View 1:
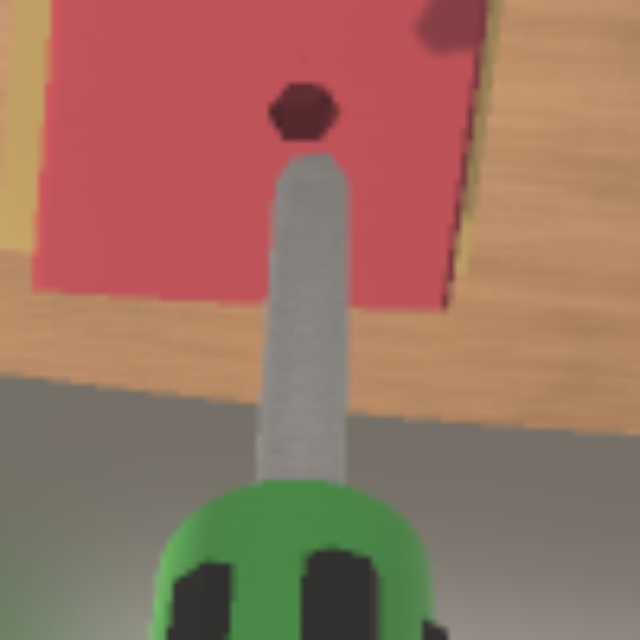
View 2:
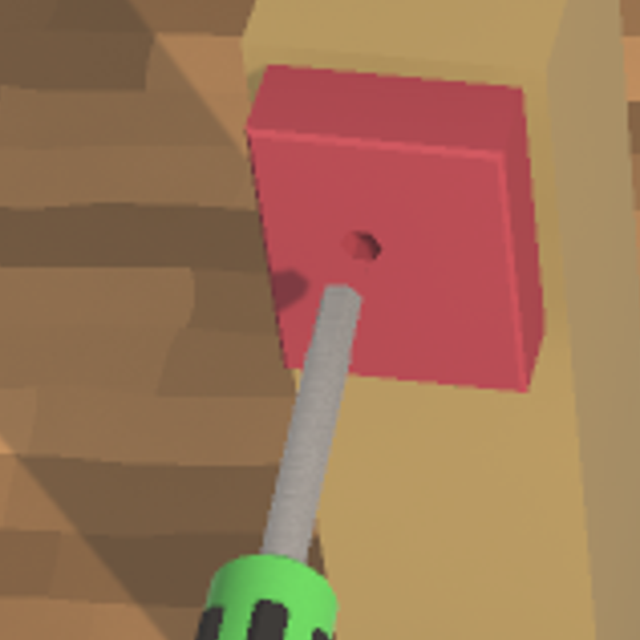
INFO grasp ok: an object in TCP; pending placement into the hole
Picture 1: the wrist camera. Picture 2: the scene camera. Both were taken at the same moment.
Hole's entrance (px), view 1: [304, 112]
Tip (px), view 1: [312, 180]
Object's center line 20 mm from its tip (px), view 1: [306, 327]
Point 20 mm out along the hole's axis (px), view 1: [321, 245]
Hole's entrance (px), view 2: [361, 246]
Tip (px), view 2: [341, 297]
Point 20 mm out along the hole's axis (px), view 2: [322, 365]
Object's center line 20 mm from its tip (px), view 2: [314, 419]
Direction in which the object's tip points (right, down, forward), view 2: [0.11, -0.78, 0.62]
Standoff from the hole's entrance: 9.4 mm
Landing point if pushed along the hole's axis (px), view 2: [359, 241]
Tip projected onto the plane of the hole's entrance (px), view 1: [304, 121]
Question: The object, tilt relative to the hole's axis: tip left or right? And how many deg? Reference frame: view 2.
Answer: 4 degrees left
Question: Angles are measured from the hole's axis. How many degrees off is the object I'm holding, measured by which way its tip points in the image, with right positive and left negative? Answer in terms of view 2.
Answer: -4°
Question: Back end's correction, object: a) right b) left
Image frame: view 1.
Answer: a
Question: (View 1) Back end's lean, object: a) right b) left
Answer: b
